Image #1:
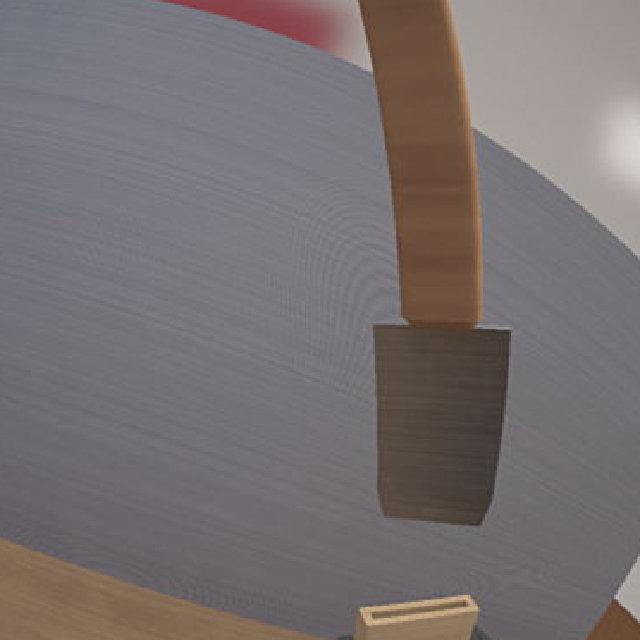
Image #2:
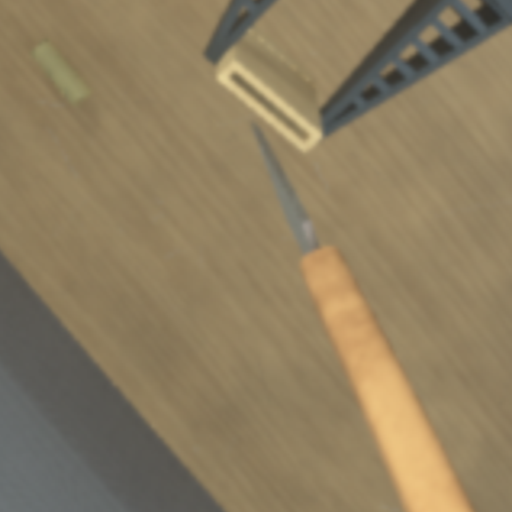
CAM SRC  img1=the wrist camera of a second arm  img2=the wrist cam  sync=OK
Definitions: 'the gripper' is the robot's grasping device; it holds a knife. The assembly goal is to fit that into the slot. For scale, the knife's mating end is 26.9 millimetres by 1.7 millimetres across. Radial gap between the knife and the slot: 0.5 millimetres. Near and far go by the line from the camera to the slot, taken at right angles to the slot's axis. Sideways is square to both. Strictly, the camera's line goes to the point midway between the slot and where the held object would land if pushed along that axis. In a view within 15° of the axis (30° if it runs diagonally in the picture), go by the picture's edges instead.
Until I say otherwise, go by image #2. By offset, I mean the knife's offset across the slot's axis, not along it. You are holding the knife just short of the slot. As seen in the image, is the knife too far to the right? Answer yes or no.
No

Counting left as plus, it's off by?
1 mm

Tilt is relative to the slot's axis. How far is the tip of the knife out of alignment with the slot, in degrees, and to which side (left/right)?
14 degrees, left

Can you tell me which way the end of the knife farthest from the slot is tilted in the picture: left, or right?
Right

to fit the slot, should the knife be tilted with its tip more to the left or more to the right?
right

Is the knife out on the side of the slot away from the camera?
Yes

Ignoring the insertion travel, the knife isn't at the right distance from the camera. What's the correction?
Bring it closer to the camera.

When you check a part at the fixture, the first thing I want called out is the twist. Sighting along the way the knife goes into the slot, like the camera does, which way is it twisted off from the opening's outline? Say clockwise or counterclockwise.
clockwise
